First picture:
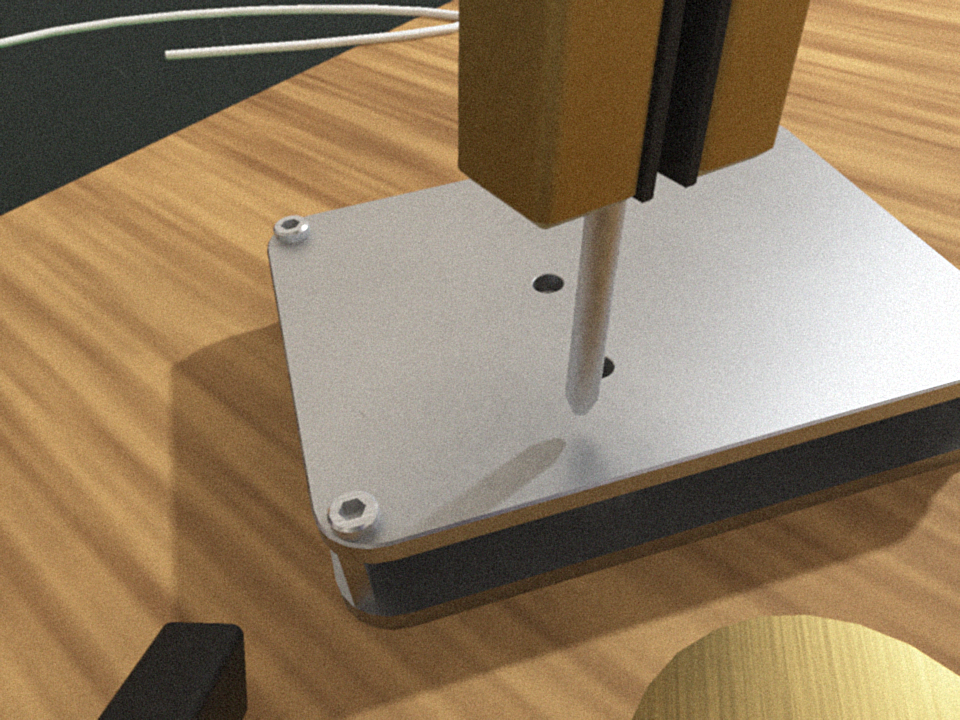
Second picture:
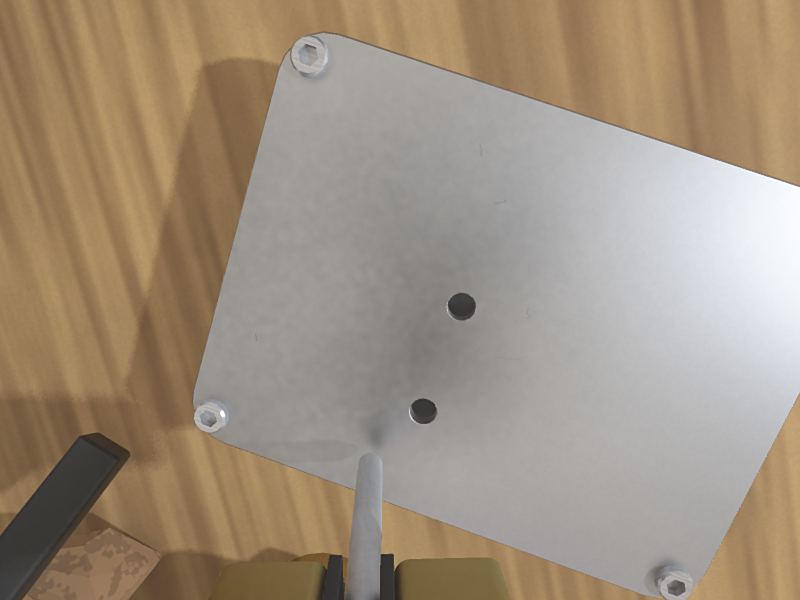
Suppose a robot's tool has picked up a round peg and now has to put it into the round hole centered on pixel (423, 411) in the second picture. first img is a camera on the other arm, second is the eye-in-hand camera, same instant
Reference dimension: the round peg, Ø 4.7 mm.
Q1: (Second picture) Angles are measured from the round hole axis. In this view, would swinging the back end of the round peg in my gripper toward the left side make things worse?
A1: No
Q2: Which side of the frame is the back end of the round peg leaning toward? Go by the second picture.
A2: Right
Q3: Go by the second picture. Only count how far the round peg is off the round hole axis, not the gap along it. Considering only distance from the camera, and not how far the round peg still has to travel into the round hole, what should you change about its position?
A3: Move it closer to the camera
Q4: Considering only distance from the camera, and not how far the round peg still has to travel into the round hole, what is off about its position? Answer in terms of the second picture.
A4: It is too far from the camera
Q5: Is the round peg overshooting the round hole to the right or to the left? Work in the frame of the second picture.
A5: left
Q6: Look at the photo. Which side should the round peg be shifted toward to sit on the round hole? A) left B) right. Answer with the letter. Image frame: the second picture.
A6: B
